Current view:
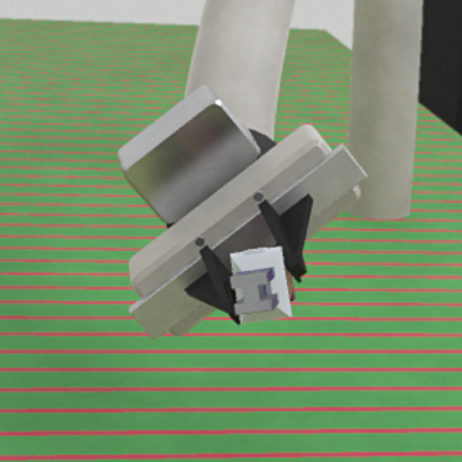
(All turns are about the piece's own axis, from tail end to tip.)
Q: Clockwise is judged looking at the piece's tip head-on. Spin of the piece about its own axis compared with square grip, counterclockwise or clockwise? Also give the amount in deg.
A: 29.1° clockwise
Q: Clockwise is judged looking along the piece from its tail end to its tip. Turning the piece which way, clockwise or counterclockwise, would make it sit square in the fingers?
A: clockwise
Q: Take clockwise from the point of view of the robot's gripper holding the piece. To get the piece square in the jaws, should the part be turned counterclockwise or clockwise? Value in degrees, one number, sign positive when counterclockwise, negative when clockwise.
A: -29.1
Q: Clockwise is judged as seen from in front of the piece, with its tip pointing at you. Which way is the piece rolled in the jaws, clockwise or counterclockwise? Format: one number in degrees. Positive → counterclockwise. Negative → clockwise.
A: -29.1
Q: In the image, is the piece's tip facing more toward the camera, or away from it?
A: toward
